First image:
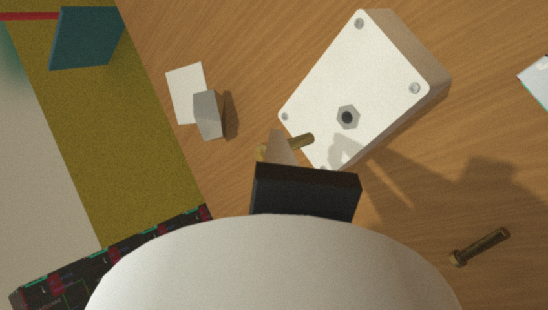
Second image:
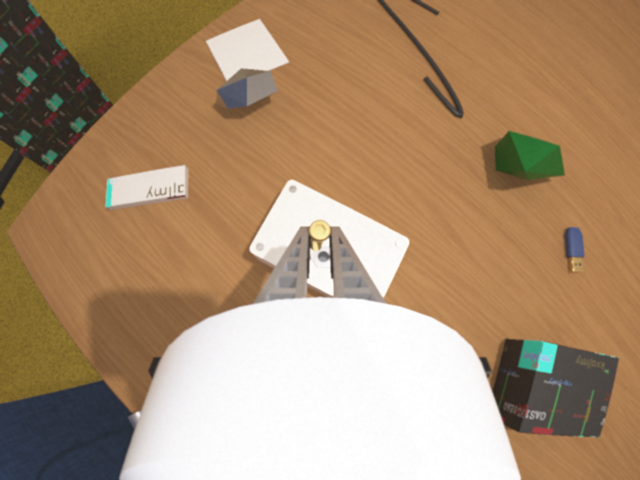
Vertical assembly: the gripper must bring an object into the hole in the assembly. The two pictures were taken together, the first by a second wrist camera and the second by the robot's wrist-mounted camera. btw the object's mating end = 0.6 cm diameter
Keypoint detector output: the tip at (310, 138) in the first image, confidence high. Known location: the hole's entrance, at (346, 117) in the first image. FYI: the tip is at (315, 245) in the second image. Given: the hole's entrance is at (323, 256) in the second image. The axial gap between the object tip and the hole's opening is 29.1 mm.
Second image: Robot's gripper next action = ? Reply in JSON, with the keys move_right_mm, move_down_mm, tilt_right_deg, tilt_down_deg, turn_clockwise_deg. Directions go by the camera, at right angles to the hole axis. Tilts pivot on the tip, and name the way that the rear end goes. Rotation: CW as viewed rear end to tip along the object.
{"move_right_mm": 4.7, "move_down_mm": 0.7, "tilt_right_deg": -2, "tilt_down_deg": 0, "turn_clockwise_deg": 0}
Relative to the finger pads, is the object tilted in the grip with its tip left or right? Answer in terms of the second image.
left
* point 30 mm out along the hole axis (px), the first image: (312, 130)
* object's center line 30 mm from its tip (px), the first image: (267, 152)
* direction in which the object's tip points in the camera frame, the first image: [0.69, -0.24, 0.69]
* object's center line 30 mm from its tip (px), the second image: (319, 232)
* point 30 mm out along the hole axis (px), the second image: (325, 247)
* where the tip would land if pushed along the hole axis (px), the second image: (315, 255)
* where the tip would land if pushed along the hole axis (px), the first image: (343, 124)
